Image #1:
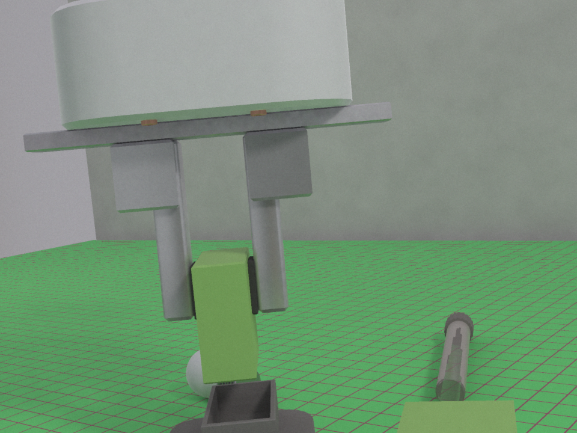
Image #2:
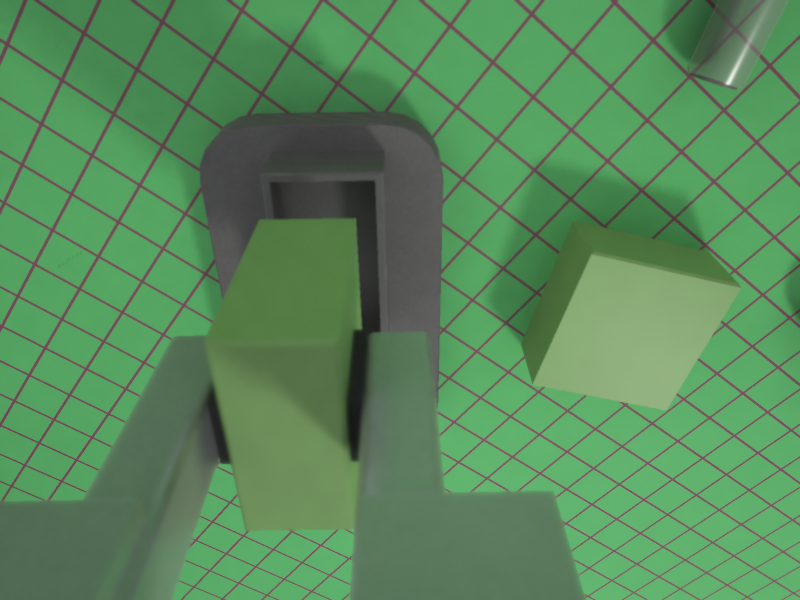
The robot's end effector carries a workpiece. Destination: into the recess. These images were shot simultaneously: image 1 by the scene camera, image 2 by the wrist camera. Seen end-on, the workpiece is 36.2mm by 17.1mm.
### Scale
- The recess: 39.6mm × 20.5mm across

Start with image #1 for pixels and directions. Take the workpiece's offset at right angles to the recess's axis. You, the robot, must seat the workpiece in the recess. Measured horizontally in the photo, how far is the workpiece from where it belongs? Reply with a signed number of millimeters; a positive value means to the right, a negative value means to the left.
-1.5 mm
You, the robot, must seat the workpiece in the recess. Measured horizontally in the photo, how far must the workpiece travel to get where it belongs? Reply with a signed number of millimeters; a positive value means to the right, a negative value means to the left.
+1.5 mm
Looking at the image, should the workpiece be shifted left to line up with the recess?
No
